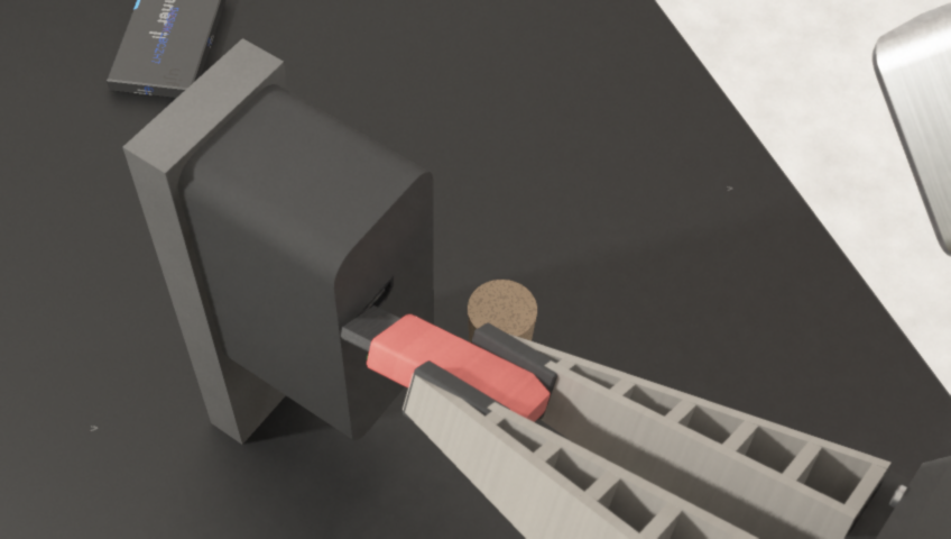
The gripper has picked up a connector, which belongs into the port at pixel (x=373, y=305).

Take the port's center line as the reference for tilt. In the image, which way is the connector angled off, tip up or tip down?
Tip down
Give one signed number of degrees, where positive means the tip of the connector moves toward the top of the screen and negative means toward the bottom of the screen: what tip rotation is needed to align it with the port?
5
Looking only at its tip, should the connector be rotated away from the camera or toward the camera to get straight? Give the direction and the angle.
Toward the camera, 2°
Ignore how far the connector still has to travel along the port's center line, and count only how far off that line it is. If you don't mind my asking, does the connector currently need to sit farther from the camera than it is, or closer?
farther
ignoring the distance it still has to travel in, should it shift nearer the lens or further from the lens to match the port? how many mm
further from the lens, 11.5 mm
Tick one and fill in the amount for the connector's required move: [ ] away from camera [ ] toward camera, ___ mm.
Away from camera, 11.5 mm
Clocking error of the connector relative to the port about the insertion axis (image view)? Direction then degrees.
CW 29 deg
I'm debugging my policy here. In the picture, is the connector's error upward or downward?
Downward
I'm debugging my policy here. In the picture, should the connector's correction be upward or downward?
Upward
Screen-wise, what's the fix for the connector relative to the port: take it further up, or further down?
Take it further up on the screen.
